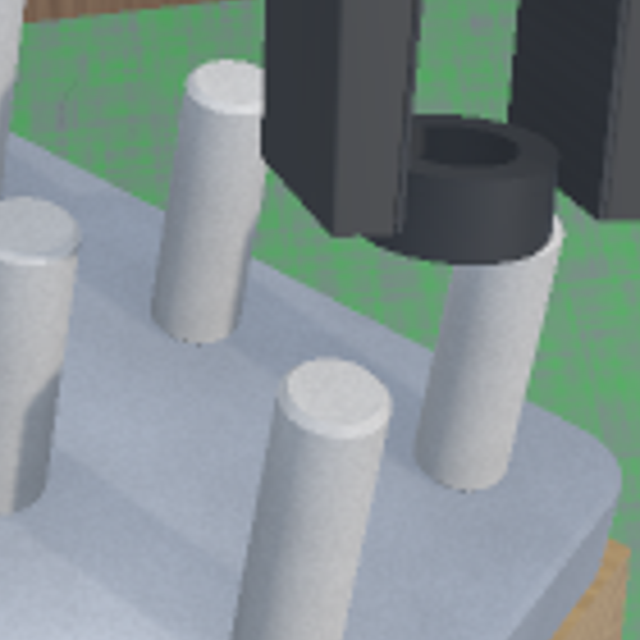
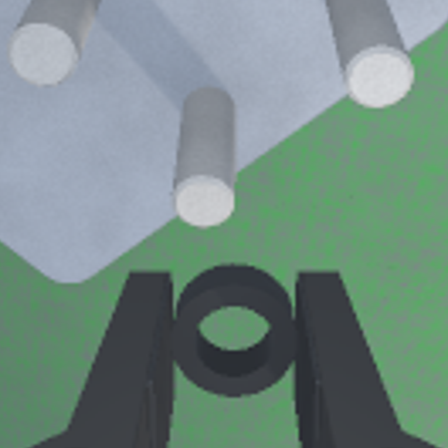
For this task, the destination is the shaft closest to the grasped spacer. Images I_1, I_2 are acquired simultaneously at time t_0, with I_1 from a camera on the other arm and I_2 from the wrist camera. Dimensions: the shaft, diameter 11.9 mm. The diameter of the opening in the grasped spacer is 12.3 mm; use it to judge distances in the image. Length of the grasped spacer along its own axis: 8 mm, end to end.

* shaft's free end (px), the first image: (336, 391)
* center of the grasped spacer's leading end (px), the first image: (450, 228)
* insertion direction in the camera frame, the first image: [-0.17, 0.90, 0.40]
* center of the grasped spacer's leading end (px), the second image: (234, 317)
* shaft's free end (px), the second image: (202, 204)
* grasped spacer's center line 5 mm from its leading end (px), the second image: (234, 331)
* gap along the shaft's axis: 24.1 mm
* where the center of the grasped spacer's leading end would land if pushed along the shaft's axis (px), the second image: (235, 228)
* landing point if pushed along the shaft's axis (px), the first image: (407, 422)
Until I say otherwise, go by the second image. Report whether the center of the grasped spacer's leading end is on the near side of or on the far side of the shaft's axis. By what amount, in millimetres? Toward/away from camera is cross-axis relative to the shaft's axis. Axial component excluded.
far side, 5.3 mm
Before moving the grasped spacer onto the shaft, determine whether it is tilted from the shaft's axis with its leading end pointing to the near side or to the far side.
far side
